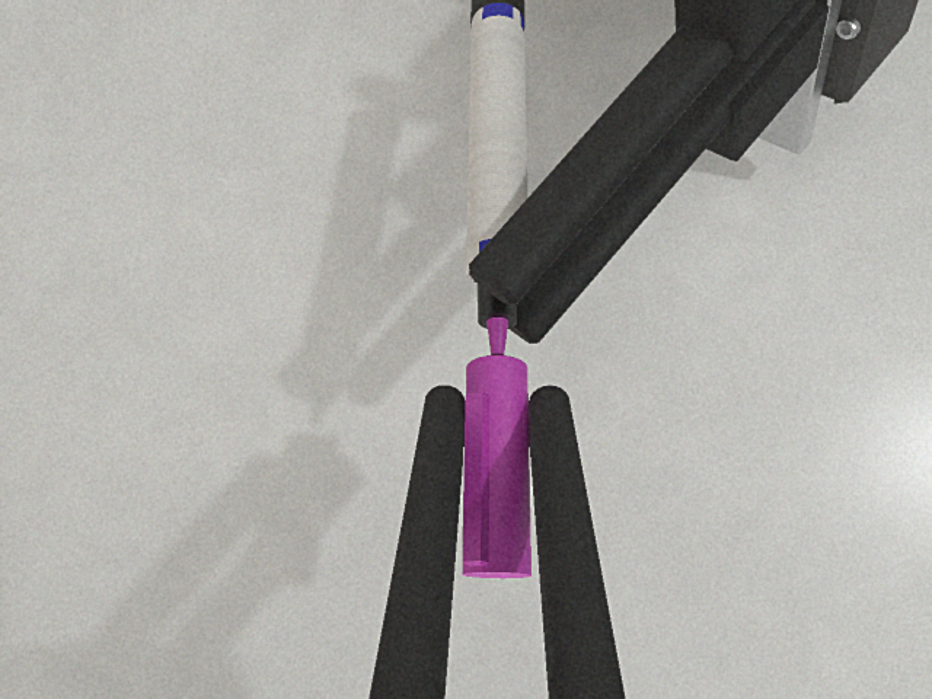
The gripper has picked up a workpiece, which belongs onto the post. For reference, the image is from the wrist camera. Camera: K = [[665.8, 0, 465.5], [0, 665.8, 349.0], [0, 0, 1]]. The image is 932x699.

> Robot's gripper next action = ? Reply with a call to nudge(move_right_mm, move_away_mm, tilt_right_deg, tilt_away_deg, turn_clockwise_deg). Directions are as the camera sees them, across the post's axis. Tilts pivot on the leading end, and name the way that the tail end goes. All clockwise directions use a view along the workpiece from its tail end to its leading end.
nudge(0.1, -0.3, 0, 0, 0)

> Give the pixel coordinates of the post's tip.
[497, 355]

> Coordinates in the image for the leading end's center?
[496, 366]

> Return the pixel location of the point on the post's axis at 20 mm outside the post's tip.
[497, 459]

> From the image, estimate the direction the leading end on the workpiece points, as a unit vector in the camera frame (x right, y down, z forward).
[0.02, -0.92, 0.40]

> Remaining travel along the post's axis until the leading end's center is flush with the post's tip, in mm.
2.0 mm

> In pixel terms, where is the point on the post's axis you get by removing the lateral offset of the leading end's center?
[497, 365]

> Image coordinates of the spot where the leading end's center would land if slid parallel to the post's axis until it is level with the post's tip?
[496, 356]

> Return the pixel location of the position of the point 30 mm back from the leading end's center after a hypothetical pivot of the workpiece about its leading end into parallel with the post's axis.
[496, 528]
